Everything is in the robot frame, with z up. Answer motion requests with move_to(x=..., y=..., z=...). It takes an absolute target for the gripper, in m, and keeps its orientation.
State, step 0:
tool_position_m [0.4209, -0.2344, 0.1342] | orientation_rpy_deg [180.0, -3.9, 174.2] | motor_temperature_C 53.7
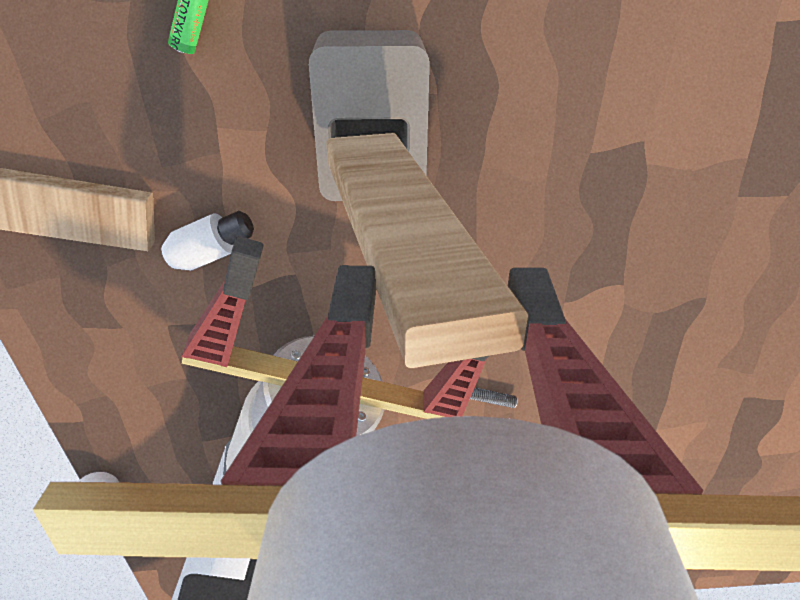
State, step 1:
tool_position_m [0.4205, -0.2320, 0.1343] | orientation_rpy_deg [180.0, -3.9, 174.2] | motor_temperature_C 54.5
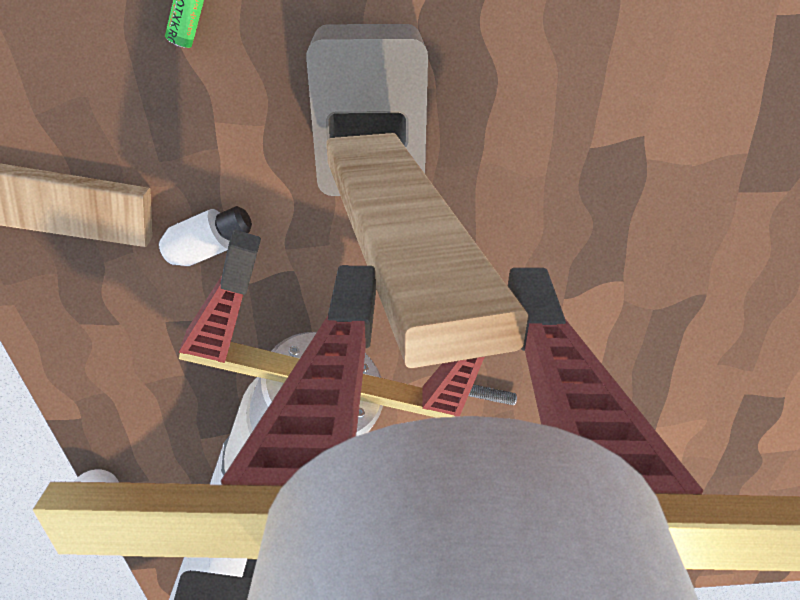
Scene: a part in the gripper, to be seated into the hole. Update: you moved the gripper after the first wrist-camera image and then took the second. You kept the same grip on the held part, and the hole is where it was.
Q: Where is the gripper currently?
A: [0.4205, -0.2320, 0.1343]
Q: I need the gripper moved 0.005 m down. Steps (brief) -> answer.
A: Now at [0.4205, -0.2320, 0.1343]
Move by [0.0000, 0.0000, -0.0050]
x: 0.4205 + 0.0000 = 0.4205
y: -0.2320 + 0.0000 = -0.2320
z: 0.1343 - 0.0050 = 0.1293
Final answer: move_to(x=0.4205, y=-0.2320, z=0.1293)
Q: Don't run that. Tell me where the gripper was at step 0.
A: [0.4209, -0.2344, 0.1342]
